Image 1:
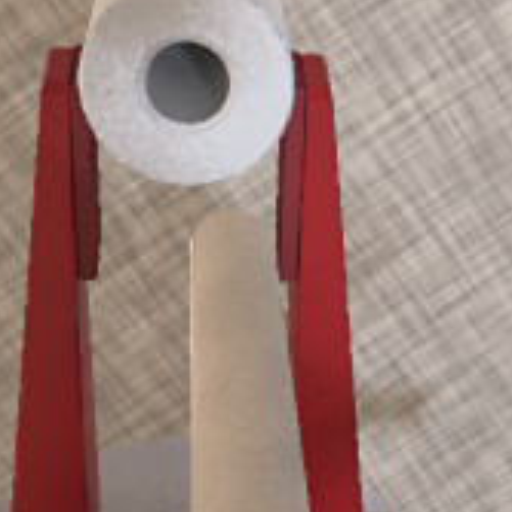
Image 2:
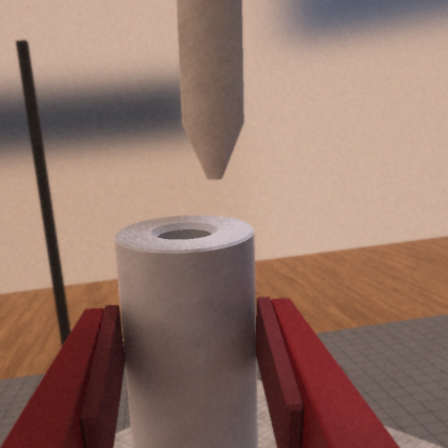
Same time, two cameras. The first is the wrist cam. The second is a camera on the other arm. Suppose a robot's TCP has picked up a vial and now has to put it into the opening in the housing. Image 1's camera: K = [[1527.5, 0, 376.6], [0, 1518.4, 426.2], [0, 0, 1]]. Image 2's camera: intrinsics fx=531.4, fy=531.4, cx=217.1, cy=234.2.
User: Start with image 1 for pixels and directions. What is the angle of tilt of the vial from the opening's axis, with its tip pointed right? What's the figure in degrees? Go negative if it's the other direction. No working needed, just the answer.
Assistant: 0
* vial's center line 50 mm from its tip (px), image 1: (246, 456)
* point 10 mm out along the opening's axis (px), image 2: (181, 169)
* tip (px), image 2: (214, 178)
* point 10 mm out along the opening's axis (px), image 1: (186, 113)
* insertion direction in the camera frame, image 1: [-0.10, -0.48, 0.87]
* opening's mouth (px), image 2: (184, 230)
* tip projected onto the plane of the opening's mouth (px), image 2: (217, 248)
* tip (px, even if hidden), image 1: (231, 222)
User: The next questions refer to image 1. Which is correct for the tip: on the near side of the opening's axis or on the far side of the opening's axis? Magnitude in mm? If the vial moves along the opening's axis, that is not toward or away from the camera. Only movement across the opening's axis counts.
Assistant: far side, 11.5 mm
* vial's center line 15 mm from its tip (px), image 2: (211, 64)
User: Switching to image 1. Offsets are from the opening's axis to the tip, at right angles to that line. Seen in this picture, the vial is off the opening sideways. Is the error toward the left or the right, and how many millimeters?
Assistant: Toward the right, 4.4 mm
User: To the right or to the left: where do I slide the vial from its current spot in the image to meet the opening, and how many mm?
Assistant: To the left, 4.4 mm
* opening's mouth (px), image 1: (187, 85)
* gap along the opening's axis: 10.1 mm
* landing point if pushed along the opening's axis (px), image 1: (229, 189)
